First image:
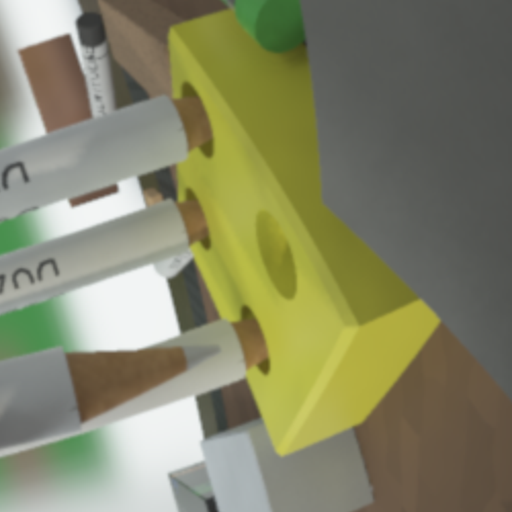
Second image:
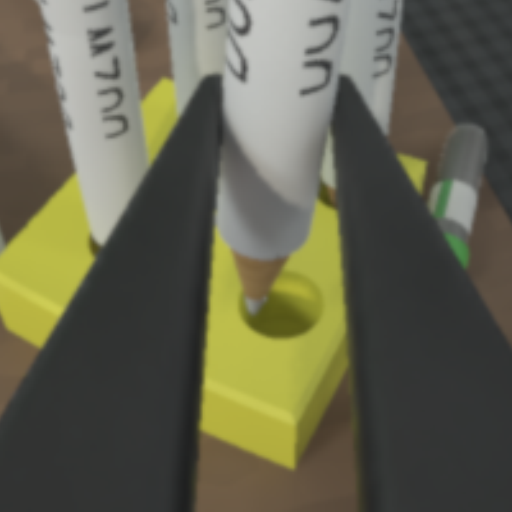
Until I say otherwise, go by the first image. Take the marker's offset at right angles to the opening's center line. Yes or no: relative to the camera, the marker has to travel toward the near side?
No
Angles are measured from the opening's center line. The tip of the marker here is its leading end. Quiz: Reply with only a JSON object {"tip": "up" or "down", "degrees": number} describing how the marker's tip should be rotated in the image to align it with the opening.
{"tip": "up", "degrees": 3.6}
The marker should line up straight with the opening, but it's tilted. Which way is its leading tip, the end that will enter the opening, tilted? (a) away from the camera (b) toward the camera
a
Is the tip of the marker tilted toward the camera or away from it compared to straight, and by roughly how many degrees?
Away from the camera, 3.2°
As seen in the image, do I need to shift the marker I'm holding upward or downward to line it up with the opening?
upward
